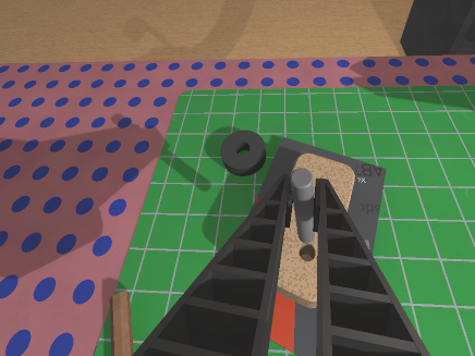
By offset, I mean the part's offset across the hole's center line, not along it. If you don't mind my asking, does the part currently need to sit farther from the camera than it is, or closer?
closer
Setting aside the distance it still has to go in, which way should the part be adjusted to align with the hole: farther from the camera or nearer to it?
Nearer
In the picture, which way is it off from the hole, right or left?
left
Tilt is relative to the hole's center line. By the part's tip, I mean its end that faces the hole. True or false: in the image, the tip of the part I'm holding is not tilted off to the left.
True
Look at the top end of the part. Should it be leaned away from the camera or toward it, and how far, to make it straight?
Toward the camera, 2 degrees
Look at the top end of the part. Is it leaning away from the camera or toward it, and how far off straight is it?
Away from the camera, 2 degrees
